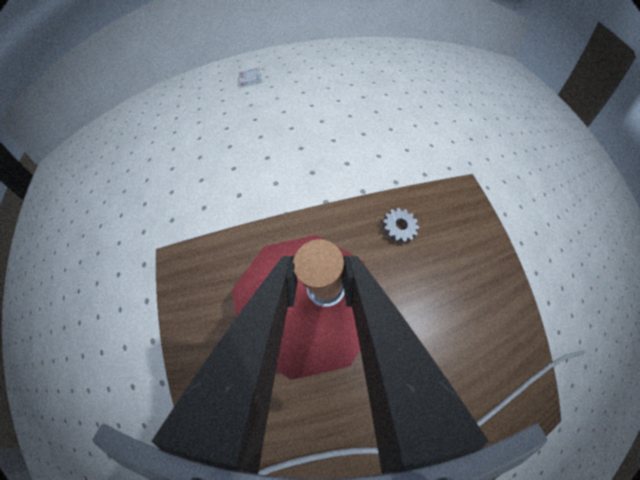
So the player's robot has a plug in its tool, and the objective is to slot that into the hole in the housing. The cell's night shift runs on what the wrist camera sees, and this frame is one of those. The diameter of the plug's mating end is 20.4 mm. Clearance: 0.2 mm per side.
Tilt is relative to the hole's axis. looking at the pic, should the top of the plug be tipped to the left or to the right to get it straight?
right
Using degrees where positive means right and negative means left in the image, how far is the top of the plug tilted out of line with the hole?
-7°
